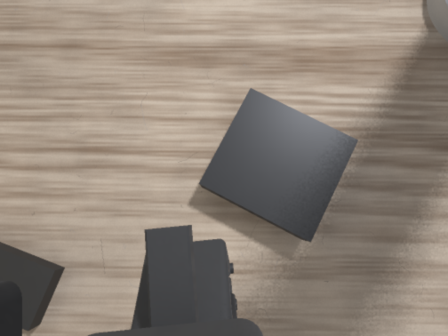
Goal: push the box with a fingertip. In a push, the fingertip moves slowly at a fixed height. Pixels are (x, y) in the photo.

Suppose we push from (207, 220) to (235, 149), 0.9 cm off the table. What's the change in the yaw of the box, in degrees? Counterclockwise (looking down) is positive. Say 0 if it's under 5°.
-37
